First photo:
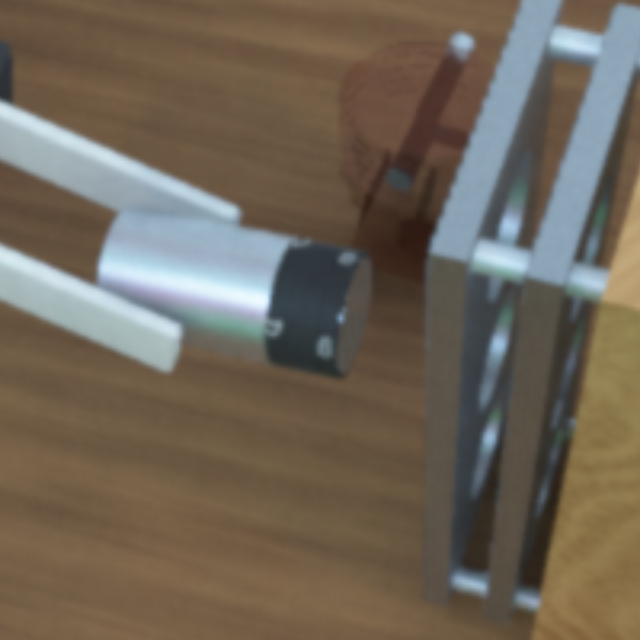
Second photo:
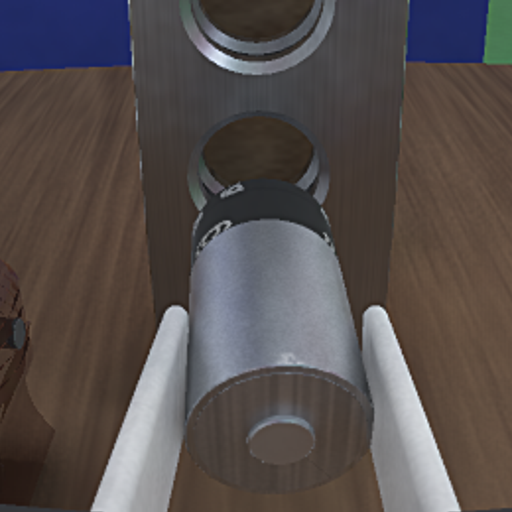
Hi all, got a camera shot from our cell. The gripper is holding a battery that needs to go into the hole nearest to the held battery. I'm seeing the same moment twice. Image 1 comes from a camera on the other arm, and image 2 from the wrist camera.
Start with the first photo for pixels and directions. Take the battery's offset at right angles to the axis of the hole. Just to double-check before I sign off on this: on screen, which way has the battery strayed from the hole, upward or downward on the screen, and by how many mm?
Downward, 1 mm
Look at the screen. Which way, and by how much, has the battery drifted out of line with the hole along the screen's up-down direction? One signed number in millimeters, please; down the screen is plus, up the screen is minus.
+1 mm
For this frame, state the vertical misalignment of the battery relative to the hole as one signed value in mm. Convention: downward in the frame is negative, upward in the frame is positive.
-1 mm
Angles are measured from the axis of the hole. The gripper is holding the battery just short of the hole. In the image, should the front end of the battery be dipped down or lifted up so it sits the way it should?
down
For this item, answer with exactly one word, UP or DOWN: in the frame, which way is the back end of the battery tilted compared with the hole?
DOWN
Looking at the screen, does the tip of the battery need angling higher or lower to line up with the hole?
Lower
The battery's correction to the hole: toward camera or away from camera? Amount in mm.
Toward camera, 1 mm.
